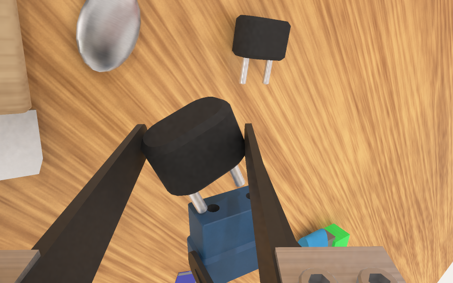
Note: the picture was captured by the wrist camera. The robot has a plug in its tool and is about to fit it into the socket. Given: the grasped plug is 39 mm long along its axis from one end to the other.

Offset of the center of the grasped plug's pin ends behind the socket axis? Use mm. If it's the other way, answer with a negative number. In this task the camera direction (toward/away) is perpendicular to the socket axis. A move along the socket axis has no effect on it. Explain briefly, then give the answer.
Tip at [222, 196], socket at [233, 201]
Gap along the axis ≈ 5.3 mm
Pushed straight in, it lands at [222, 207]
Its miss has a component of 5.4 px toward the viewer
Scale that way ≈ 1.42 px/mm
Offset = 5.4 / 1.42 = 3.8 mm
Answer: -3.8

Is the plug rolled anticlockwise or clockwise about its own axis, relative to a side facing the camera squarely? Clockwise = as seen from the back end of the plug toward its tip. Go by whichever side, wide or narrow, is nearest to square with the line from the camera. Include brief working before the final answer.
Across its tip, its midline runs from [198, 213] to [244, 181]
Square to the camera, that would run from [197, 210] to [246, 183]
So it's rolled about 10° anticlockwise
Answer: anticlockwise

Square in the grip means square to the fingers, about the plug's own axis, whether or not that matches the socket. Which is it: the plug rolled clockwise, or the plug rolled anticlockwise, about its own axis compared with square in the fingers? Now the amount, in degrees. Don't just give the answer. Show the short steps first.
Across its tip, its midline runs from [198, 213] to [244, 181]
Square in the fingers, that would run from [196, 203] to [248, 189]
So it's rolled about 29° anticlockwise
Answer: 29° anticlockwise

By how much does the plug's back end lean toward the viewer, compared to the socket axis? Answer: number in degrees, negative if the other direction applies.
10

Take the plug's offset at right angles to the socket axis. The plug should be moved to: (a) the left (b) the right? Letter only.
b

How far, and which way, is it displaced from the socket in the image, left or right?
4.6 mm left

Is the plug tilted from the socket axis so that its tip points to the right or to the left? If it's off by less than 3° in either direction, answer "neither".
right
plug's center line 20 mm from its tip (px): [203, 160]
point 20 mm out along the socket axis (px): [233, 160]
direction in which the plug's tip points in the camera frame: [0.34, 0.77, 0.53]
